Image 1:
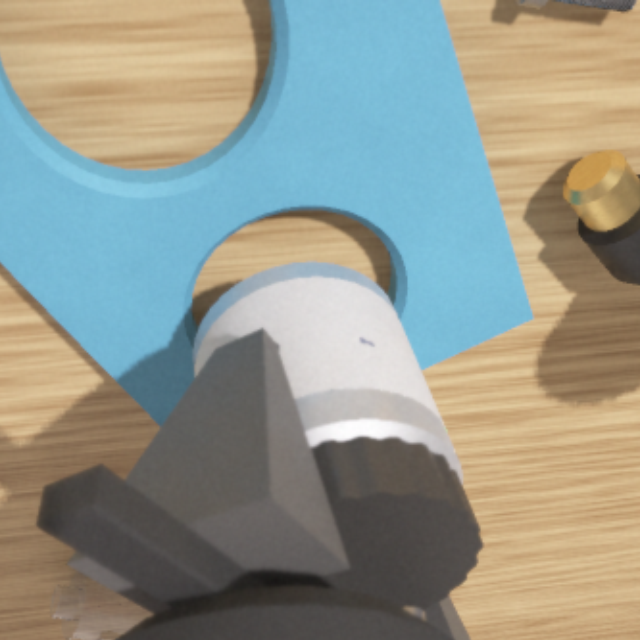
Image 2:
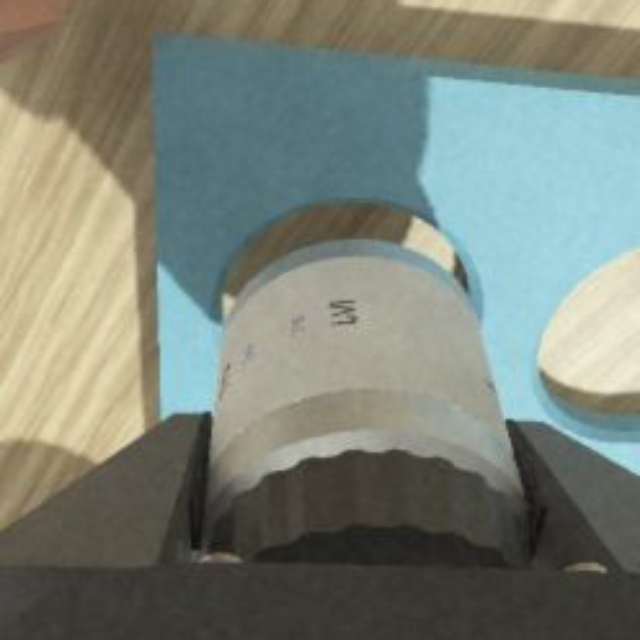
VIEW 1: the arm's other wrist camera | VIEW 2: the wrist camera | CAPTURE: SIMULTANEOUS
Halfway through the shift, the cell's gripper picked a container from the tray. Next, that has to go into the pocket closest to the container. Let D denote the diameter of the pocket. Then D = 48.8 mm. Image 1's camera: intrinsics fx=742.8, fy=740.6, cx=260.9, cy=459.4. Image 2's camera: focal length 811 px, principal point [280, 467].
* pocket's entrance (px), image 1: [296, 309]
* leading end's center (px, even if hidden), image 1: [295, 345]
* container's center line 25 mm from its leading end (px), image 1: [316, 424]
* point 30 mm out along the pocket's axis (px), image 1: [321, 397]
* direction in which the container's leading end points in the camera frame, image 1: [-0.14, -0.74, 0.66]
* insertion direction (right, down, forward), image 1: [-0.14, -0.74, 0.66]
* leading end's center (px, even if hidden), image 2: [348, 346]
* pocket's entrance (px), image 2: [345, 323]
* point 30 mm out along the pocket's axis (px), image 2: [353, 428]
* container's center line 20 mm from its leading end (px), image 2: [354, 420]
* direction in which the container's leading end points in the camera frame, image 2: [0.01, -0.72, 0.70]
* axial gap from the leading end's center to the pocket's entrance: 10.8 mm
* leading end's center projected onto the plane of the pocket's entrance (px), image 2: [345, 312]
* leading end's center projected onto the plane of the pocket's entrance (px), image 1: [287, 315]
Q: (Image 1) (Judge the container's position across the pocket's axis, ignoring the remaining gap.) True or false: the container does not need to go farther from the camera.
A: True
